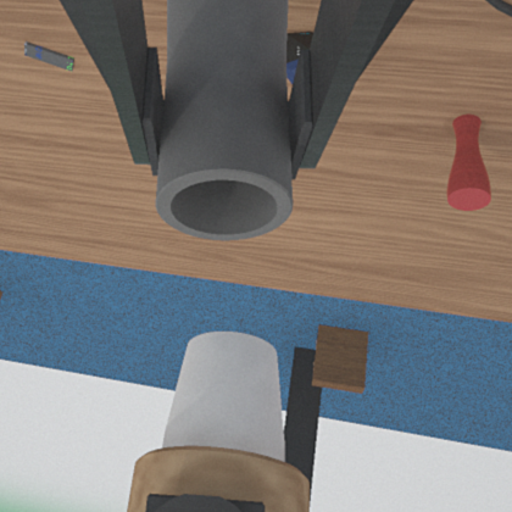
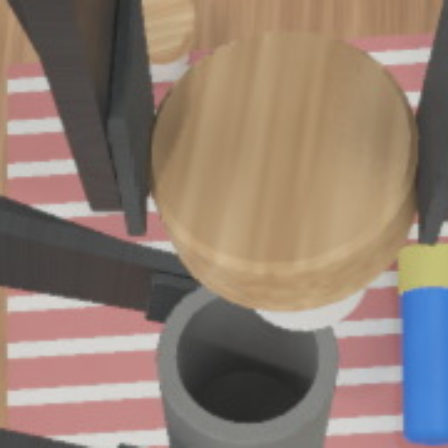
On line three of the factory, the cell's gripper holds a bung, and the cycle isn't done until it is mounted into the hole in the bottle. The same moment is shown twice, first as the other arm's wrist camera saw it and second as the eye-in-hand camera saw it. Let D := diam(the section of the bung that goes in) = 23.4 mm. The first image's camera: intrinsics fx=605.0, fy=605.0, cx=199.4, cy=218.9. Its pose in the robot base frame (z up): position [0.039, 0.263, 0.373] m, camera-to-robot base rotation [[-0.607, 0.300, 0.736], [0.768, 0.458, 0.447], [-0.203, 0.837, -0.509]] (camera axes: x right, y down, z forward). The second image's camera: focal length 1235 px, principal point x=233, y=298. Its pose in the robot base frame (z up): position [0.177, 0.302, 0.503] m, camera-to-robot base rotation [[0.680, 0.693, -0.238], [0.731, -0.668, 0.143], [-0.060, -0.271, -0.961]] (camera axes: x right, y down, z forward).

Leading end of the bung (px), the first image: x=231, y=351
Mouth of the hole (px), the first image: x=223, y=209
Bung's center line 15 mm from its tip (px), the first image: x=225, y=422
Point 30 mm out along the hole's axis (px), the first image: x=221, y=337
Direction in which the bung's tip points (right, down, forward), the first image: [0.11, -0.80, 0.59]
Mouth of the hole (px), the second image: x=247, y=355
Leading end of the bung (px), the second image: x=304, y=269
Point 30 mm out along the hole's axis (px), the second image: x=248, y=277
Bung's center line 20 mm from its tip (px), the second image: x=292, y=210
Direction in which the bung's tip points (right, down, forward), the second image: [0.13, 0.37, 0.92]
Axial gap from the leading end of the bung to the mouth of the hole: 30.3 mm
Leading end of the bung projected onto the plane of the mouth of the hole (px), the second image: x=296, y=349
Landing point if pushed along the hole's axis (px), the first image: x=232, y=226

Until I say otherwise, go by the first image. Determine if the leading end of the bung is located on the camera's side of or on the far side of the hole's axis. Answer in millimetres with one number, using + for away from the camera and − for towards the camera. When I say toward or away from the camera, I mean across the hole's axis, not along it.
8.1

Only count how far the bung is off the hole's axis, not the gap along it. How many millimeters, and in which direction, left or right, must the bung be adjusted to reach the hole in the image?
2.1 mm, left

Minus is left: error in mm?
2.1 mm

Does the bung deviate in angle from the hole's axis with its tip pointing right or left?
Right

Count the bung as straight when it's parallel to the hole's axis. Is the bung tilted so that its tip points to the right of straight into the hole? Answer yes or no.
yes

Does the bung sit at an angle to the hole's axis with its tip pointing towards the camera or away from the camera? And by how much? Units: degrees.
7 degrees away

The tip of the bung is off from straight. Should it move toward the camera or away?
toward

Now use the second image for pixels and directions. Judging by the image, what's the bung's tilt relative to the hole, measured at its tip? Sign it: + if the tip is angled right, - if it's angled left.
7°
